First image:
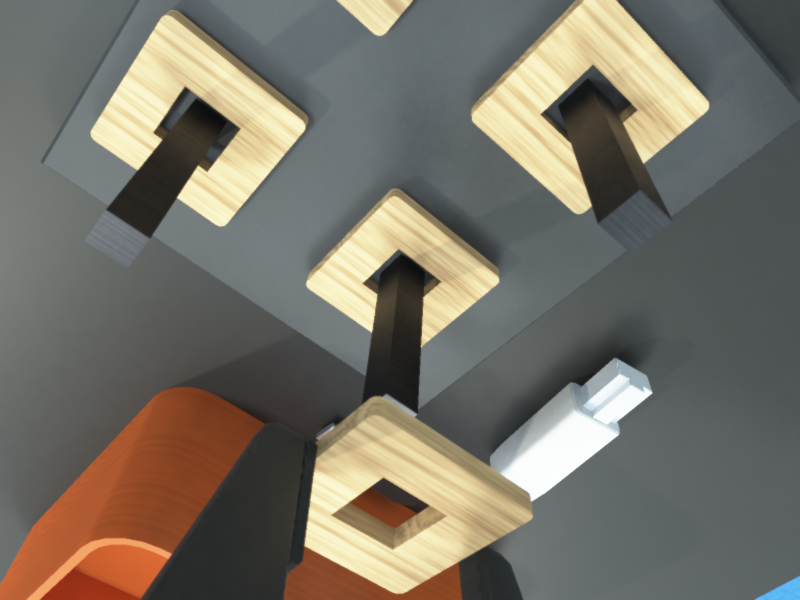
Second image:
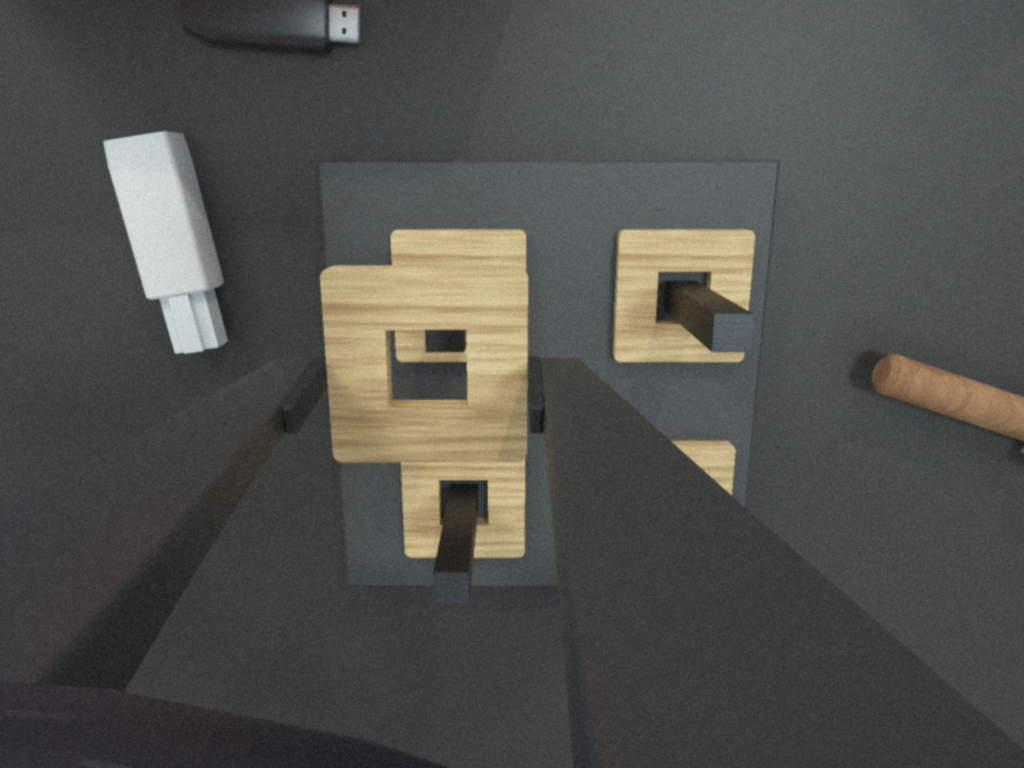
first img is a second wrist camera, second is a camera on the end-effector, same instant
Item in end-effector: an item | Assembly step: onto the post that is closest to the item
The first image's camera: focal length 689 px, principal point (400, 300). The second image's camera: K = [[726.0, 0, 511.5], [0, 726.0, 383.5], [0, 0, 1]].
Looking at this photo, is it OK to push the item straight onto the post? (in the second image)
Yes. It's lined up and straight, so slide it straight on.
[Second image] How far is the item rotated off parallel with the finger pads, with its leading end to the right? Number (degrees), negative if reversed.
0
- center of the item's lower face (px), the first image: (390, 494)
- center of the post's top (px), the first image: (388, 414)
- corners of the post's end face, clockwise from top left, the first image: (360, 414), (386, 393), (417, 414), (391, 434)
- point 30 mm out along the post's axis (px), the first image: (374, 561)
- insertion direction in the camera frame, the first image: [0.06, -0.60, 0.80]
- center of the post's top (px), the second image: (444, 333)
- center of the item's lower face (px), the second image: (429, 362)
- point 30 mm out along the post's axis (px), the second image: (426, 374)
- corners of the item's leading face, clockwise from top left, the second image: (325, 265), (527, 265), (526, 453), (338, 453)
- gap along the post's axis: 1.80 cm
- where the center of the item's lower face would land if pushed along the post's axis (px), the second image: (439, 339)
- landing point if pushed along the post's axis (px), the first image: (397, 413)
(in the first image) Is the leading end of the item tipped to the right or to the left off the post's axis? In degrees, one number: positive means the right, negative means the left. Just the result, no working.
0
